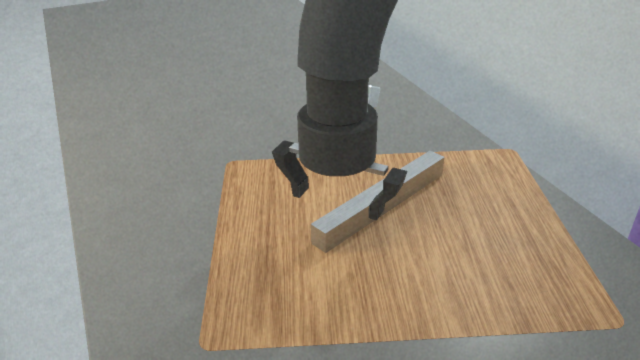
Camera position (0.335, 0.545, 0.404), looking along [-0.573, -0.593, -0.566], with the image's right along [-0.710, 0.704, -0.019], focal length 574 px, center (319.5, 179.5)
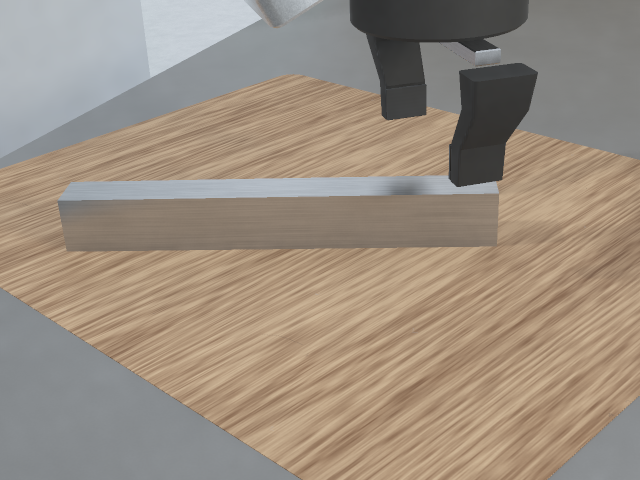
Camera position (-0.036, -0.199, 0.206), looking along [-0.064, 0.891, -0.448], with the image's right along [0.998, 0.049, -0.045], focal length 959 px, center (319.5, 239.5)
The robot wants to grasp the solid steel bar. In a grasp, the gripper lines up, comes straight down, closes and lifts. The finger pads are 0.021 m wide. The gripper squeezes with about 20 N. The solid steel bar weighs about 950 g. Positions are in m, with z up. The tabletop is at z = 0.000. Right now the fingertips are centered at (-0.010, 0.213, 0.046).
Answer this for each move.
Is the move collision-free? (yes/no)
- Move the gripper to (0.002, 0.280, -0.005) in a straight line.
no
